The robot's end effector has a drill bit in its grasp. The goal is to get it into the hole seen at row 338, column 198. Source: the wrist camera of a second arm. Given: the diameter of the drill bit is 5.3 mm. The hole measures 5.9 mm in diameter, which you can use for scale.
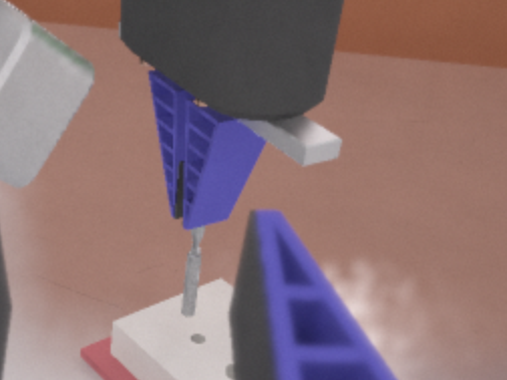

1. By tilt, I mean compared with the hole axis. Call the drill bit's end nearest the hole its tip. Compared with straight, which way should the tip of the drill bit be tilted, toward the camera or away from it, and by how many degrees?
Away from the camera, 5°
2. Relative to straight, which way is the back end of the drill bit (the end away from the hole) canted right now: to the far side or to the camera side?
Far side
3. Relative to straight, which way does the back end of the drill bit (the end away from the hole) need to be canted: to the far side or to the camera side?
Camera side
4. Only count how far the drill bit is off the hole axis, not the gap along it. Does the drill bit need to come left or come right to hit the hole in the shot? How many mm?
Right, 5 mm
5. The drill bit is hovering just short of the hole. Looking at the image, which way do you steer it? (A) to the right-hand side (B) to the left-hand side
A
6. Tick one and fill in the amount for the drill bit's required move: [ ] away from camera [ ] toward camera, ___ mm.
Toward camera, 6 mm
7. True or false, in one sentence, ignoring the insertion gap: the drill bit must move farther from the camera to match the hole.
False, it must not move farther from the camera.
